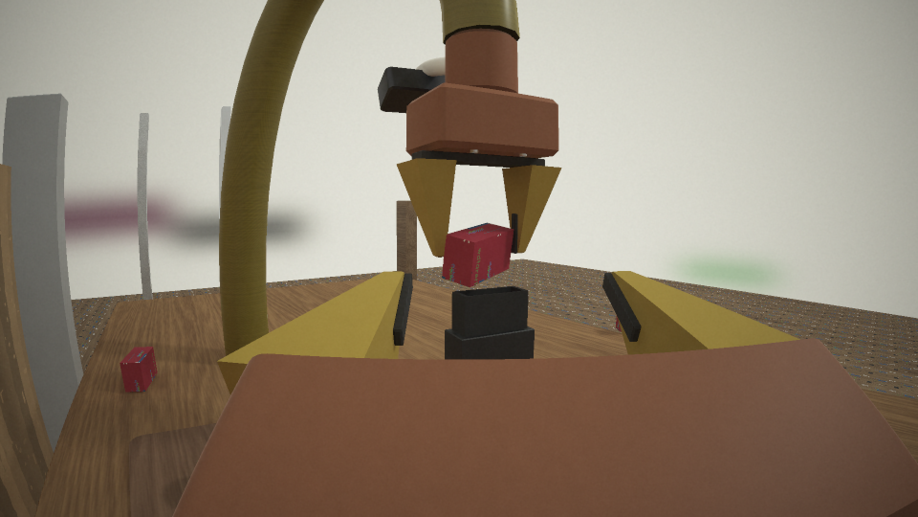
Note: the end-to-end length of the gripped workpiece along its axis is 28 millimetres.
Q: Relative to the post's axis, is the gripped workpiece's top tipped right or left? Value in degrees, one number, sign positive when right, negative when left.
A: 5

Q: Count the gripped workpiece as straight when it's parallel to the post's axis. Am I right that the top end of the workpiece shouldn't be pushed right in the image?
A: Yes

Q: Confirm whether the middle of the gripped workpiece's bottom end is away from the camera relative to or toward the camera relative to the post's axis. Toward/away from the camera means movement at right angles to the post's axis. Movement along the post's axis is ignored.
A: Away

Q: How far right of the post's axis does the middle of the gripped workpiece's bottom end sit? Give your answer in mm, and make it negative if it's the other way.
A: -8.9

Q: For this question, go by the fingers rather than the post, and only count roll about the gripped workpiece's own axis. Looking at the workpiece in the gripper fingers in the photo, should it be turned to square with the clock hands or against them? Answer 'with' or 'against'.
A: with

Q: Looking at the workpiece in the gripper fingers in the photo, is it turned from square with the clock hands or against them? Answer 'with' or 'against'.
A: against

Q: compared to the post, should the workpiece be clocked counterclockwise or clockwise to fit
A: clockwise

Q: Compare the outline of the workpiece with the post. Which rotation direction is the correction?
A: Clockwise

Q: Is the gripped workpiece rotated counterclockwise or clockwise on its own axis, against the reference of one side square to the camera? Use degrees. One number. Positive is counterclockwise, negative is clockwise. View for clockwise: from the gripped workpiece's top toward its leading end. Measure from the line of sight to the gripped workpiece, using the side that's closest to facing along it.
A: -30

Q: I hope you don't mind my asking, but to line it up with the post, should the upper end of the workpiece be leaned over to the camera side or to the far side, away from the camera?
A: Far side
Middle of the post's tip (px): (490, 291)
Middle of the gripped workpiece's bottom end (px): (477, 273)
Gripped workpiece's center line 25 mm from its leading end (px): (481, 236)
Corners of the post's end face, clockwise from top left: (452, 291), (513, 285), (528, 290), (464, 296)
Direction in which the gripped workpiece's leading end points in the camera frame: [-0.09, 0.94, 0.32]
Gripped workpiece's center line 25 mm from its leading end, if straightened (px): (477, 235)
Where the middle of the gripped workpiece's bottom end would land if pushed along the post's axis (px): (476, 286)
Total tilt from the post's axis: 13°
